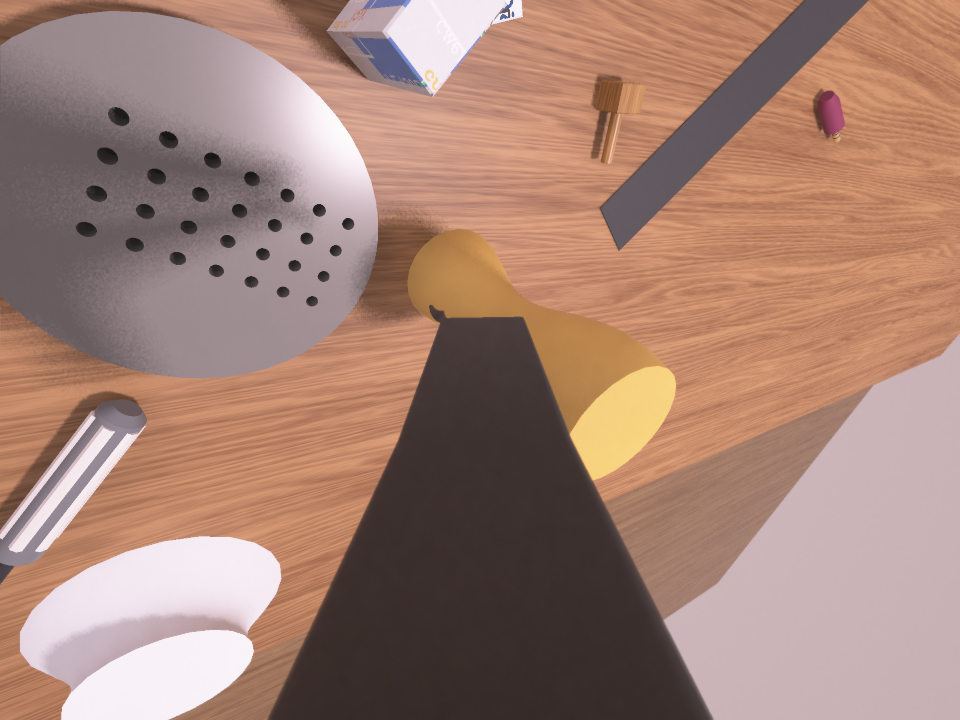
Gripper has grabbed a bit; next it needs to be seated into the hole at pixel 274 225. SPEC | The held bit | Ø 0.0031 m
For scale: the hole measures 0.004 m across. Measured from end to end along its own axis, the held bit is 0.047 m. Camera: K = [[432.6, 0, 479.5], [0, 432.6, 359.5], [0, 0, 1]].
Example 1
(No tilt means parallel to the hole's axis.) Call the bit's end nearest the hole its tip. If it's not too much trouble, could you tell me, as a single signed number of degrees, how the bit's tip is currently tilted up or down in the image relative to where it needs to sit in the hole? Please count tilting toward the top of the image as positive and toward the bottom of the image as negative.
-9°
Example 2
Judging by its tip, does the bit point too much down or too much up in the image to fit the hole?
down
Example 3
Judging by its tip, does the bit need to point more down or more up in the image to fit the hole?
up
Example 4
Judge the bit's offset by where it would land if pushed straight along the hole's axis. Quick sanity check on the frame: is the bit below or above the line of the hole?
Below
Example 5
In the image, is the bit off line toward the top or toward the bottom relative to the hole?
Toward the bottom
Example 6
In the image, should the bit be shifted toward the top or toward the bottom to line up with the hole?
Toward the top
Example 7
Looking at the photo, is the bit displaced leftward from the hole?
No
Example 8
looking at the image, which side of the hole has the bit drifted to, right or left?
right
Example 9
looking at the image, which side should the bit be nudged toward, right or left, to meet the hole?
left
